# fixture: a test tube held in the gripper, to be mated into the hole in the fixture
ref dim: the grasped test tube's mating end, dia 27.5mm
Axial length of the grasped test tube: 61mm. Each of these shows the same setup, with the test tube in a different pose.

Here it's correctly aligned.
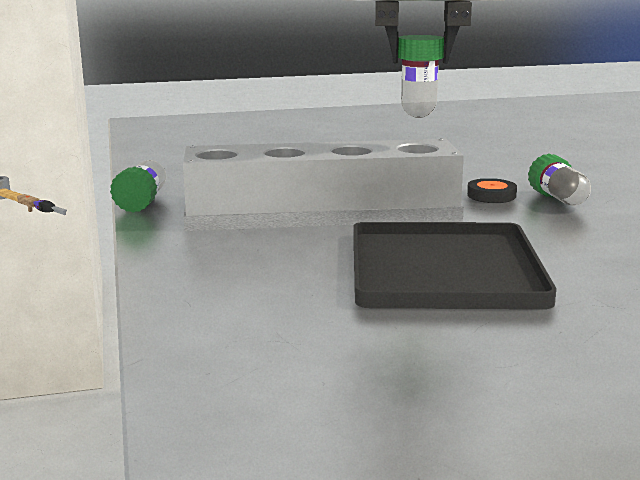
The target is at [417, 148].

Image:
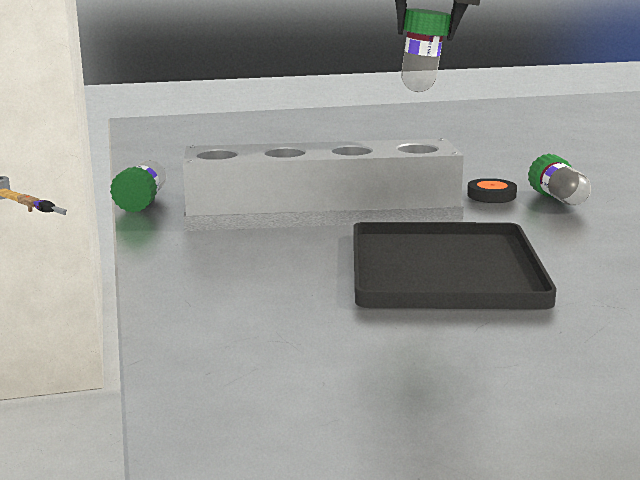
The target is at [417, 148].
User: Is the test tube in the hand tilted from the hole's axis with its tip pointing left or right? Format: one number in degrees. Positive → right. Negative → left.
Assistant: -6.8
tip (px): [416, 91]
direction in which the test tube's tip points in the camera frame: [-0.11, 0.93, 0.35]

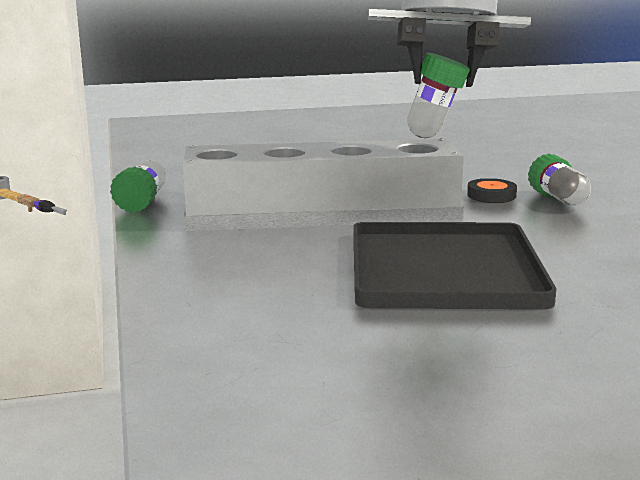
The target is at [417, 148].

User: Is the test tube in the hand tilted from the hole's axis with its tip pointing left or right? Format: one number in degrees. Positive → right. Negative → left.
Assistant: -19.1
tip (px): [418, 136]
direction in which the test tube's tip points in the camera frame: [-0.32, 0.88, 0.35]

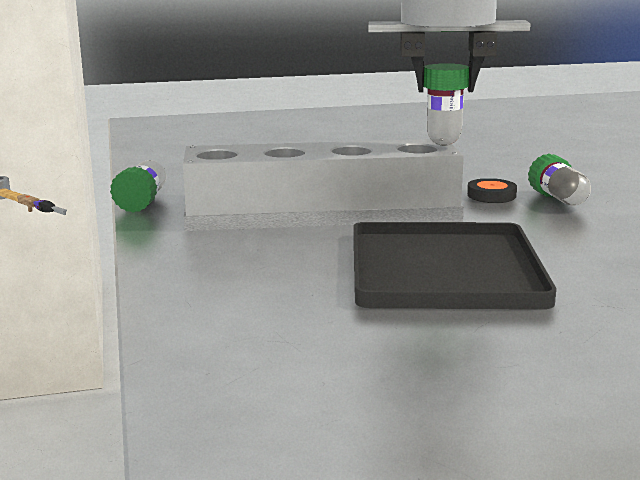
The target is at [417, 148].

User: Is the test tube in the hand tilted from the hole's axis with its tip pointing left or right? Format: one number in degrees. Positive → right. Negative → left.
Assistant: 0.6
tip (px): [443, 145]
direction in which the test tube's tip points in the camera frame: [0.02, 0.94, 0.34]

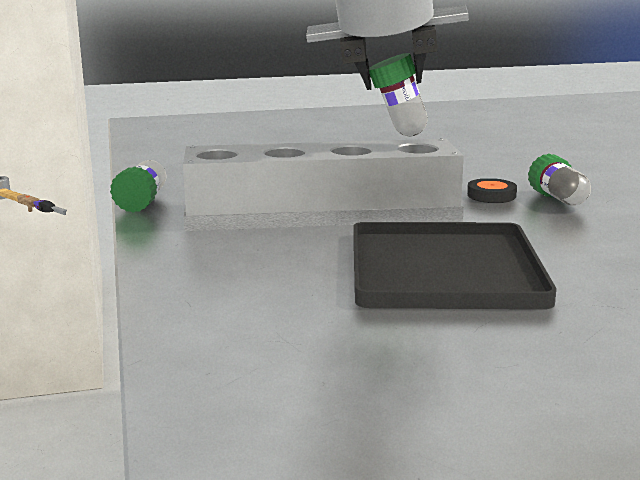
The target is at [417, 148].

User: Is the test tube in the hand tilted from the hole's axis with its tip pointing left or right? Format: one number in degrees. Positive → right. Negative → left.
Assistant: 21.3
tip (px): [415, 134]
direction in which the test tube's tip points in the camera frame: [0.37, 0.89, 0.28]

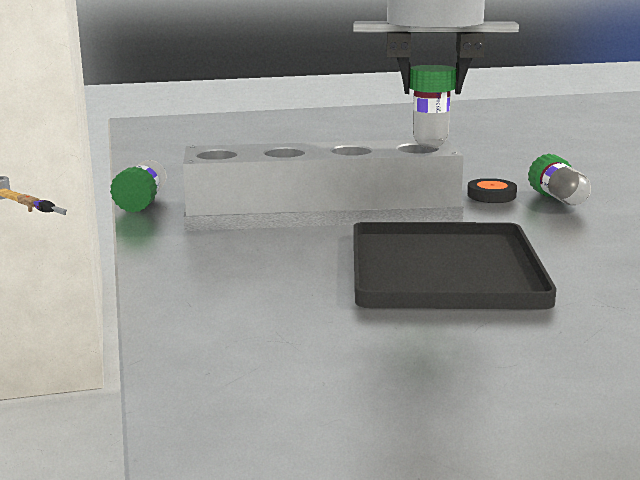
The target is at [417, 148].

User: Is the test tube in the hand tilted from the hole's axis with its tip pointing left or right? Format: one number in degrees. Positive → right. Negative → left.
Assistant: 0.0
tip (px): [430, 148]
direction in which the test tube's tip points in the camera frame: [0.01, 0.94, 0.34]
